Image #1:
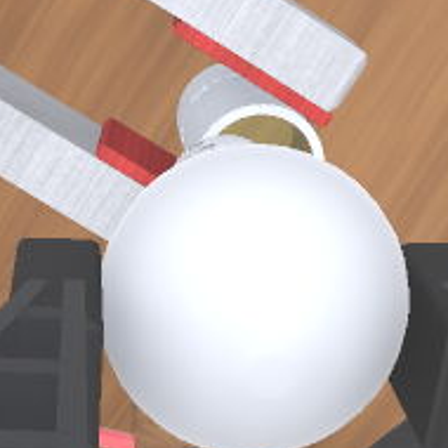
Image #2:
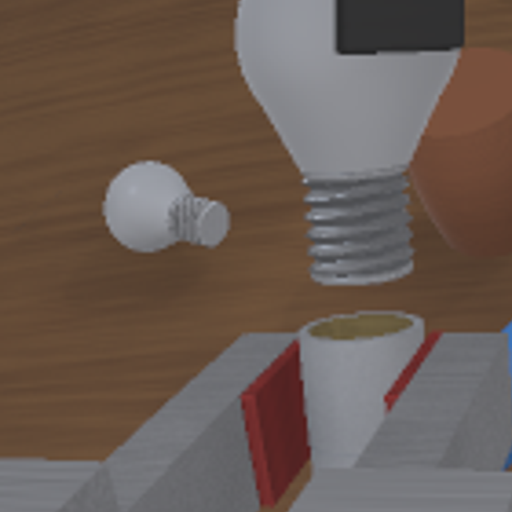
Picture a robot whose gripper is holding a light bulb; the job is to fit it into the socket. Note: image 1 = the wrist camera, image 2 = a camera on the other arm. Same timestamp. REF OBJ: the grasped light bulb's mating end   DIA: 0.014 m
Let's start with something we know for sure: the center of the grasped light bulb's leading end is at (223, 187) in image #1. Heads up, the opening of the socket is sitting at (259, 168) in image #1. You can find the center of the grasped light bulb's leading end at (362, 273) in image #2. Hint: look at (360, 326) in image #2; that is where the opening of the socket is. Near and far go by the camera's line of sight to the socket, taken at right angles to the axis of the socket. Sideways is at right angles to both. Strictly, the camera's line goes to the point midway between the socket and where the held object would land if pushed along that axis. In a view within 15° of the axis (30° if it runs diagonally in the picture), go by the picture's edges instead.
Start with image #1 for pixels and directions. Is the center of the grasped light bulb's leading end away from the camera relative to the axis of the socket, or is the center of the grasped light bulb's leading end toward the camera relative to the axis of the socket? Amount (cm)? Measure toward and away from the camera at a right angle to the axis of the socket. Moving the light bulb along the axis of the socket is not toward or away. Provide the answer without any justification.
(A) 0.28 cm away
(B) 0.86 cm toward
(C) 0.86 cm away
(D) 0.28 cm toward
D
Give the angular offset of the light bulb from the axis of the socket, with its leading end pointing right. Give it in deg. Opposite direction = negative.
2
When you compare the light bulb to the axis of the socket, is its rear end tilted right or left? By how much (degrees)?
2 degrees left
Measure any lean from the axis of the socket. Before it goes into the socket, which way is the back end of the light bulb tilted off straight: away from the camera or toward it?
The back end is tilted 2° toward the camera.
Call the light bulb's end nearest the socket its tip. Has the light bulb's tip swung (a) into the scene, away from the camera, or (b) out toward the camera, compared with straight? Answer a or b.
a
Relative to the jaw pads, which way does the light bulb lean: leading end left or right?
Right
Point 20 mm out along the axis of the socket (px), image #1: (289, 229)
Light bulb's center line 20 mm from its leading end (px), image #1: (241, 253)
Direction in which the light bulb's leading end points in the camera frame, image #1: [0.06, -0.26, 0.96]
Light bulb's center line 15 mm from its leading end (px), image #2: (354, 156)
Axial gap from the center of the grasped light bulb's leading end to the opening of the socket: 0.81 cm
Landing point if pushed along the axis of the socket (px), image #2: (366, 335)
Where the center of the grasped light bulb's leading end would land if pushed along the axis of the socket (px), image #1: (215, 165)
